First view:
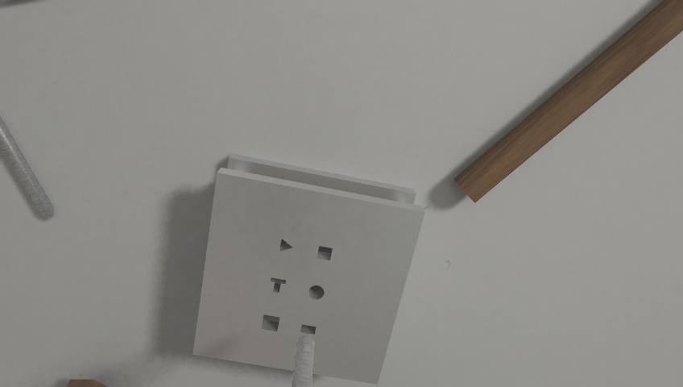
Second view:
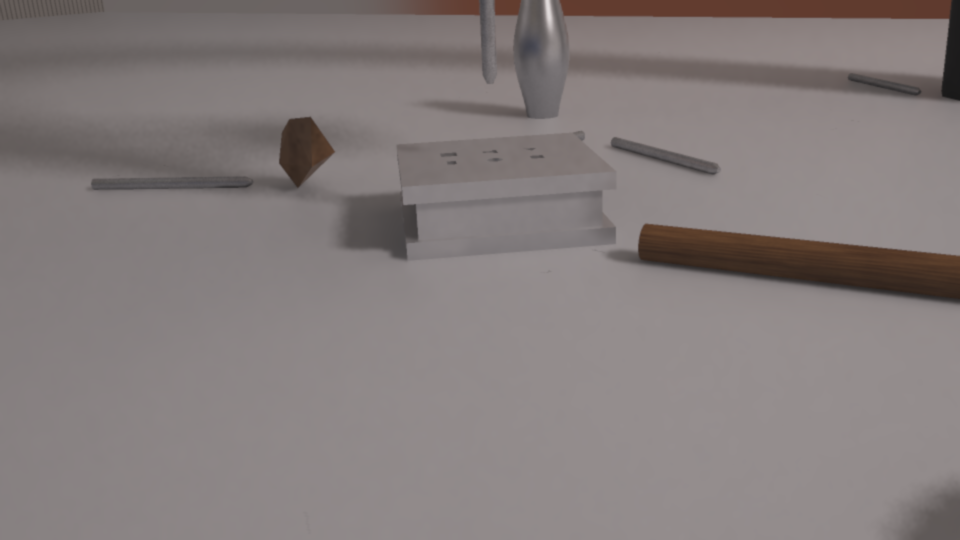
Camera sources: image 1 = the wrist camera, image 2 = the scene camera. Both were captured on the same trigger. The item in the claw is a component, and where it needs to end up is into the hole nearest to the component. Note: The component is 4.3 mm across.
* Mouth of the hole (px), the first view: (316, 292)
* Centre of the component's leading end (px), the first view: (306, 336)
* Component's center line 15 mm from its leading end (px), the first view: (302, 376)
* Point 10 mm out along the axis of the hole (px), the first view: (314, 310)
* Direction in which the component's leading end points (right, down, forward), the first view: [-0.01, -0.32, 0.95]
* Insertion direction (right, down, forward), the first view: [-0.01, -0.32, 0.95]
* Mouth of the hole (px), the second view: (494, 159)
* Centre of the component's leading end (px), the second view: (490, 83)
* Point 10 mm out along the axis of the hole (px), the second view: (493, 126)
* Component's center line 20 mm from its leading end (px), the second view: (487, 12)
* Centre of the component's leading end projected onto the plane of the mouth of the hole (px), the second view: (493, 158)
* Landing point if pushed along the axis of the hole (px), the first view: (310, 291)
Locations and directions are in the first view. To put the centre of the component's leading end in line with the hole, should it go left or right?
Right
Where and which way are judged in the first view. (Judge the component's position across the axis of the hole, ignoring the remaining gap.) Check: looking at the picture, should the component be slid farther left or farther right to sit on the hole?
Farther right
